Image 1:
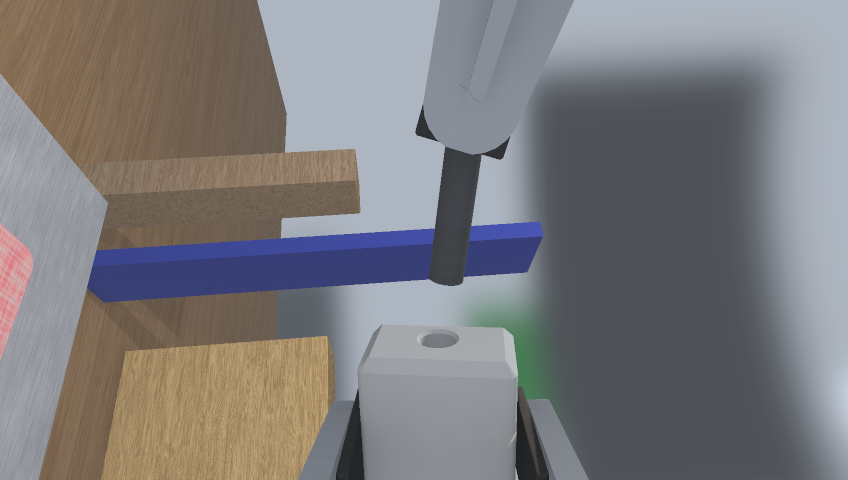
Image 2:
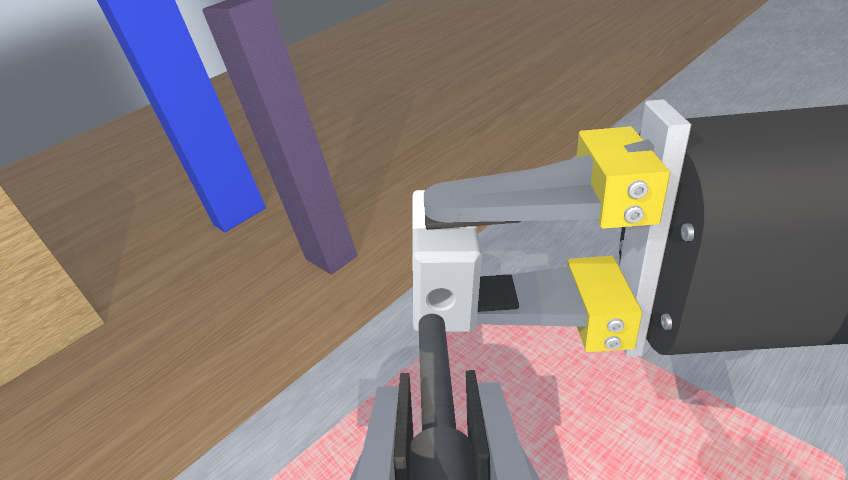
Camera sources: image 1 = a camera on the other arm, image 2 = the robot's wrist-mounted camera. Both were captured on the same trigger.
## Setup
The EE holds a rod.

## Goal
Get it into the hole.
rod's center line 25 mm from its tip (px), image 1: [461, 163]
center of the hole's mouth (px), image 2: [440, 299]
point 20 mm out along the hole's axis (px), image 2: [444, 348]
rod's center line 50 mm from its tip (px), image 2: [442, 474]
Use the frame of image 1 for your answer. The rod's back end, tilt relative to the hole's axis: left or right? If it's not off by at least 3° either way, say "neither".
right
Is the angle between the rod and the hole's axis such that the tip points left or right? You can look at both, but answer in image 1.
left
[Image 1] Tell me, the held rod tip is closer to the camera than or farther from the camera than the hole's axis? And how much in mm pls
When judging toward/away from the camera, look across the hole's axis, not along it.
farther, 3.0 mm
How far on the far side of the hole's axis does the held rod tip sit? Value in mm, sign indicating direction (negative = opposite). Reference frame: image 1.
3.0
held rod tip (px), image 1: [445, 279]
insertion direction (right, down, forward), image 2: [0.00, -0.56, 0.83]
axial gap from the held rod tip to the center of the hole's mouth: 12.4 mm
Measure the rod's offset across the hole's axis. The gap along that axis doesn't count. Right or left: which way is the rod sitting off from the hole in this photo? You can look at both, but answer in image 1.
right
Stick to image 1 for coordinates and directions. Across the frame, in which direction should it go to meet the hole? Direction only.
left
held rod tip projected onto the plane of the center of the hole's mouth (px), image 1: [446, 332]
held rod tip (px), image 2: [431, 324]
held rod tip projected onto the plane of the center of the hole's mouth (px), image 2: [430, 295]
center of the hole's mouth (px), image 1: [437, 338]
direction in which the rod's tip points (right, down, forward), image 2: [-0.01, -0.44, 0.90]
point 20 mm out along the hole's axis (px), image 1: [436, 249]
